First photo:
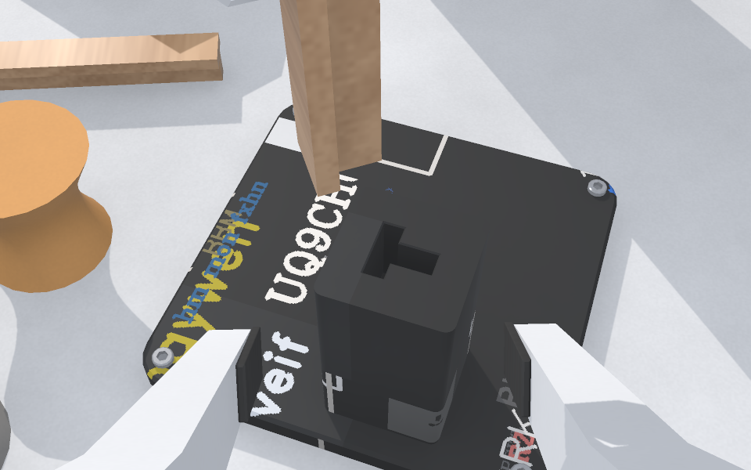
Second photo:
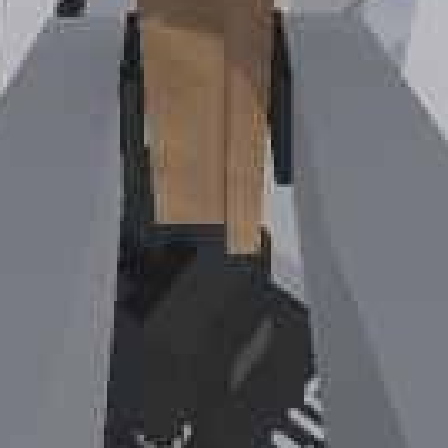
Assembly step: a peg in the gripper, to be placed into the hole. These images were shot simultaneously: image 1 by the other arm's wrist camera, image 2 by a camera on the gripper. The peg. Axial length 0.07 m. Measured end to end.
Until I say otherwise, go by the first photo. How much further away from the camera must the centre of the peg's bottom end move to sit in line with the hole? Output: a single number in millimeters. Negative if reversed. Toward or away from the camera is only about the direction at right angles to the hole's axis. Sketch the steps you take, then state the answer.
The first photo: tip at x=342, y=159, hole at x=404, y=255
The second photo: tip at x=206, y=205, hole at x=133, y=258
Let g be the gap along the axis, d the offset away from the first photo's camera, and s the offset to the right in the first photo
s ≈ -9.8 mm
In the first photo it looks 13.5 mm out along the axis: 0.58 g + 0.81 d + 0.04 s = 13.5
In the second photo it looks 3.4 mm out along the axis: 0.31 g - 0.81 d + 0.5 s = 3.4
Solving: g = 24.9 mm, d = -0.7 mm
Answer: 0.7

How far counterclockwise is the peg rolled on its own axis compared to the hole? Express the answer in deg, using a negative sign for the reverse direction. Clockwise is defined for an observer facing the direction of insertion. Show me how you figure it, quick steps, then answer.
Across its tip, its midline runs from x=307, y=168 to x=377, y=150
Matched to the hole, that would run from x=308, y=150 to x=377, y=168
So it's rolled about 38° counterclockwise
Answer: 38

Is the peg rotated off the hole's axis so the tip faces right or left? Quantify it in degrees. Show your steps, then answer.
Tip at x=342, y=159
20 mm back along its center line: x=336, y=60
If it were straight, that would be at x=338, y=55
The difference has a component of 2.6 px left
At about 7.78 px/mm, that's 2.6 / 7.78 = 0.3 mm
Its top leans asin(0.3 / 20) = 1° that way, so its tip points right
Answer: right, 1 degree

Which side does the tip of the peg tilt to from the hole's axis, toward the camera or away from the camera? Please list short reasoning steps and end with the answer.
If it were straight, the peg would be seen about 42° from end-on
It's seen about 39° from end-on
Its top leans 42 - 39 = 3° toward the camera, so its tip points away from the camera
Answer: away
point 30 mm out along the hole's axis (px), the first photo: x=410, y=132
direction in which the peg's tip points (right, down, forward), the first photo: [0.01, 0.56, 0.83]
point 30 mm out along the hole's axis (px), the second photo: x=112, y=168
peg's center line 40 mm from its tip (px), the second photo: x=204, y=31
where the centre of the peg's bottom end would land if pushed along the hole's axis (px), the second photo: x=213, y=276
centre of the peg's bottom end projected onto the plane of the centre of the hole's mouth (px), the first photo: x=346, y=258
